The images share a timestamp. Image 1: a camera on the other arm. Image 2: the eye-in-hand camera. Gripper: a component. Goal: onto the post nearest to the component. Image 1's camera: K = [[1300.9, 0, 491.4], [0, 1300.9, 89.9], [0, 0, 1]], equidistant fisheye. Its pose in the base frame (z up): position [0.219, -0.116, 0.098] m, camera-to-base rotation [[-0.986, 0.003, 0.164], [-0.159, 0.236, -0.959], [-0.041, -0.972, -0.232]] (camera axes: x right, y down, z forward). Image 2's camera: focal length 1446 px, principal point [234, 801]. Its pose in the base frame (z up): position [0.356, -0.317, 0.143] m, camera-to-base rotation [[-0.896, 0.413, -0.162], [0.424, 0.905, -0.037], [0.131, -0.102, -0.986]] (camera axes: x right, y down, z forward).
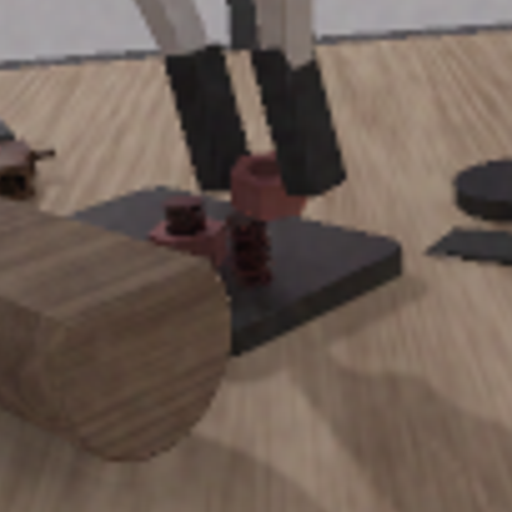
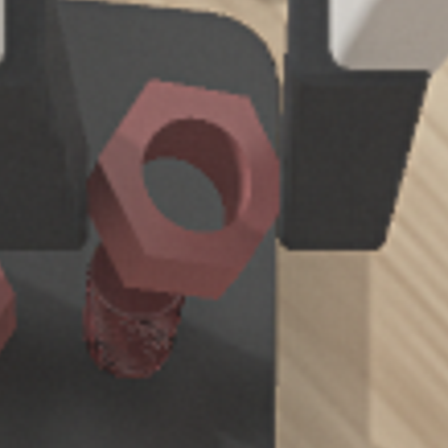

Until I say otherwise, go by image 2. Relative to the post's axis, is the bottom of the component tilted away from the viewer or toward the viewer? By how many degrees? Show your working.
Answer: Bottom at [173, 212]
10 mm back along its center line: [201, 168]
If it were straight, that would be at [183, 156]
The difference has a component of 6.7 px toward the viewer
At about 10.42 px/mm, that's 6.7 / 10.42 = 0.6 mm
Its tail end leans asin(0.6 / 10) = 3° that way, so its bottom points away from the viewer
=> away, 3°
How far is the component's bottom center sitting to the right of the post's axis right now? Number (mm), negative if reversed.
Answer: +2.4
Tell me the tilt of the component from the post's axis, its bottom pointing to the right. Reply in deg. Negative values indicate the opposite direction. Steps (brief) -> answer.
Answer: Bottom at [173, 212]
10 mm back along its center line: [201, 168]
If it were straight, that would be at [183, 156]
The difference has a component of 20.1 px to the right
At about 11.15 px/mm, that's 20.1 / 11.15 = 1.8 mm
Its tail end leans asin(1.8 / 10) = 10° that way, so its bottom points to the left
=> -10
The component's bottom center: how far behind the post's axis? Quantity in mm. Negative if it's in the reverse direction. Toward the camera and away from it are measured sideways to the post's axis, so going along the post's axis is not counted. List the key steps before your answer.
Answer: Image 2: bottom at [173, 212], post at [138, 271]
Image 1: bottom at [271, 202], post at [246, 215]
Let g be the gap along the axis, d the offset away from image 2's camera, and s the offset to the right in image 2
s ≈ 2.4 mm
In image 2 it looks 5.9 mm out along the axis: 0.44 g + 0.9 d - 0.02 s = 5.9
In image 1 it looks 2.5 mm out along the axis: 0.95 g + 0.18 d - 0.26 s = 2.5
Solving: g = 2.2 mm, d = 5.5 mm
=> +5.5
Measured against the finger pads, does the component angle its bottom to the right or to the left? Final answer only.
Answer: left
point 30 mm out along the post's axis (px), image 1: [234, 84]
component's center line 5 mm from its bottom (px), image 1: [270, 182]
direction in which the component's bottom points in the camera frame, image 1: [-0.05, 0.92, 0.39]
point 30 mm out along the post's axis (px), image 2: [164, 91]
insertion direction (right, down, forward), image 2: [-0.13, 0.10, 0.99]
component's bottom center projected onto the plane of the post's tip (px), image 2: [171, 223]
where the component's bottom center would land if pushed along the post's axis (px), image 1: [272, 211]
